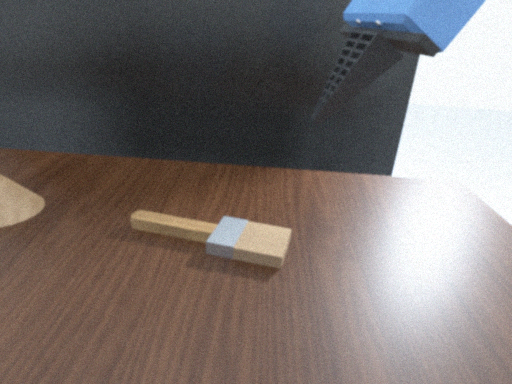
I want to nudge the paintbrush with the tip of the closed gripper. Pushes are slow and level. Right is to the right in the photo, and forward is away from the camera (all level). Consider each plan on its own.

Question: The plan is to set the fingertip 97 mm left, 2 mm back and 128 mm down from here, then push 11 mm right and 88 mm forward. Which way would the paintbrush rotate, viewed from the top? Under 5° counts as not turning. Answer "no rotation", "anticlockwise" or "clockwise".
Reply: clockwise

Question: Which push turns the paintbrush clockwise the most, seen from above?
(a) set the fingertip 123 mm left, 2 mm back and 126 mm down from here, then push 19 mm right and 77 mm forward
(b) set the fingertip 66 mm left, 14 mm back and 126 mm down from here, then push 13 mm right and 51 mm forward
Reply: (a)

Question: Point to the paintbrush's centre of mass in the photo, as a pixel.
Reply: [222, 235]

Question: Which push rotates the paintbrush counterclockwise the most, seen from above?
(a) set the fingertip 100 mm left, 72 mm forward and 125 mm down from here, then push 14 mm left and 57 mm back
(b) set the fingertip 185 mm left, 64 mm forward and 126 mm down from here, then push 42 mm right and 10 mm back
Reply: (a)

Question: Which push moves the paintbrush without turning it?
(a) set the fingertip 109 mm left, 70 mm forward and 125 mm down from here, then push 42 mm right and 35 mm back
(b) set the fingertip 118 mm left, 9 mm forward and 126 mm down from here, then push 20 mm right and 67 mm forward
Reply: (a)

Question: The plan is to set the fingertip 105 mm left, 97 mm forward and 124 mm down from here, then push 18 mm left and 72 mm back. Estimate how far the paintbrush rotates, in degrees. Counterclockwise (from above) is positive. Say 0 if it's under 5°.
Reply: 24

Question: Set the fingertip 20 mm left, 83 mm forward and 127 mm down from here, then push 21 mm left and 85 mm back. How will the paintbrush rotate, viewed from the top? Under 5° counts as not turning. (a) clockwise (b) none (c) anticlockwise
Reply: a

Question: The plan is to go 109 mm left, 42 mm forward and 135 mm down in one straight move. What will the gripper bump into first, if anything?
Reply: The paintbrush
